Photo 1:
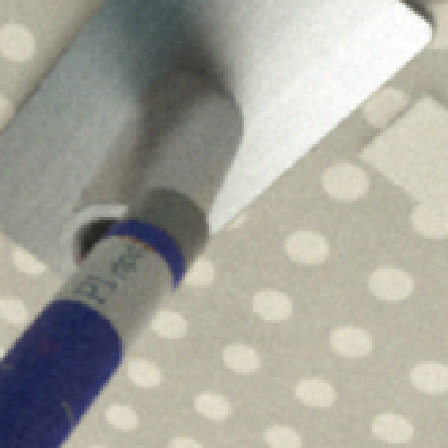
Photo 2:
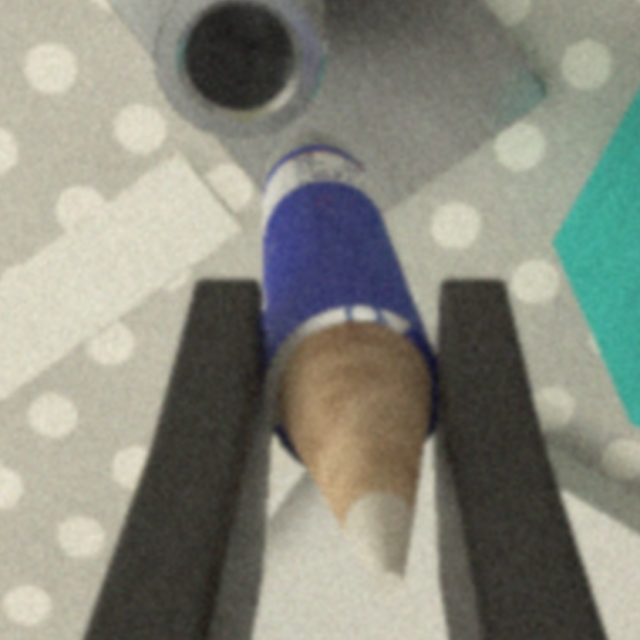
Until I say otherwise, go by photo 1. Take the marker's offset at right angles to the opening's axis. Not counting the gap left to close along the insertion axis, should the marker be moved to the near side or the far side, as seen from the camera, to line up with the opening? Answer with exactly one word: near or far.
far
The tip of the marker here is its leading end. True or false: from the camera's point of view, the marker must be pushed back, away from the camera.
True
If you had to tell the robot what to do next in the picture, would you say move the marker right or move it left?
I'd say move it left.
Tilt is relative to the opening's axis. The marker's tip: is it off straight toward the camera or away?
Toward, by 3°.
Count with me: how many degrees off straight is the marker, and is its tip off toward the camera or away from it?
3 degrees, toward the camera.
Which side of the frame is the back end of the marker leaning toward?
Left
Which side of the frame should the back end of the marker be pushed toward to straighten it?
Right
